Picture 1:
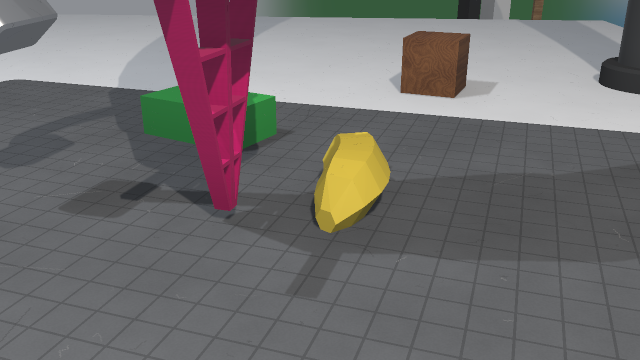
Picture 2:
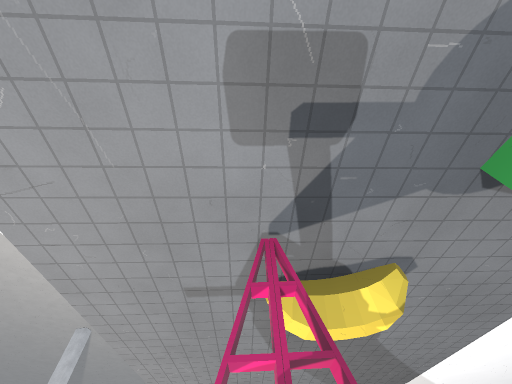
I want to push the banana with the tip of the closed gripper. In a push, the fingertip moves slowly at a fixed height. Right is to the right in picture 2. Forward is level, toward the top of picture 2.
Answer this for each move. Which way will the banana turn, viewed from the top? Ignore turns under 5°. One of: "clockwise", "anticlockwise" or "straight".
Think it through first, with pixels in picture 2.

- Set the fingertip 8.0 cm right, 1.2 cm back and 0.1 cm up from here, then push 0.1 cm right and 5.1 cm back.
Center of mass: (337, 303)
Path: (414, 253) to (383, 299)
Looking along the push, its line passes 3.7 cm left of the center of mass.
Pushing on the left turns it clockwise.
Answer: clockwise
